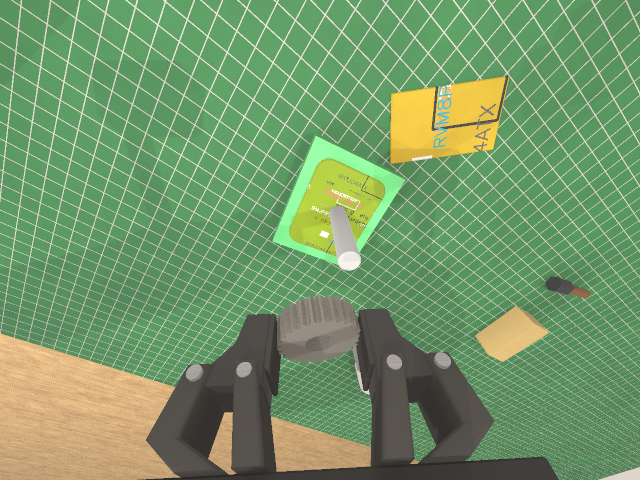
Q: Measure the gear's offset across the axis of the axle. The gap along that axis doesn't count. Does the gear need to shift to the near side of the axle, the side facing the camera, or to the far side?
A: near
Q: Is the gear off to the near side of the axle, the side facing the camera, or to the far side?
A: far
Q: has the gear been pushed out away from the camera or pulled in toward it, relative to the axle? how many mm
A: pushed out away from the camera, 7.9 mm
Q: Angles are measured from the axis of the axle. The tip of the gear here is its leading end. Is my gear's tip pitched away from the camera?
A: No.
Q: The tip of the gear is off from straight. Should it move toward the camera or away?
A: away
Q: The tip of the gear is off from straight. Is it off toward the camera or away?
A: toward
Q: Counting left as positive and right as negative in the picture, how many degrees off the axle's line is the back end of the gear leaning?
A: -5°
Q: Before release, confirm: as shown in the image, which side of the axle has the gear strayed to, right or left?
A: Left
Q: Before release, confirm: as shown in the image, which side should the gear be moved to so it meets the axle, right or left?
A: Right
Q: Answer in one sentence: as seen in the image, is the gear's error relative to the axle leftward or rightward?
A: Its error is leftward.
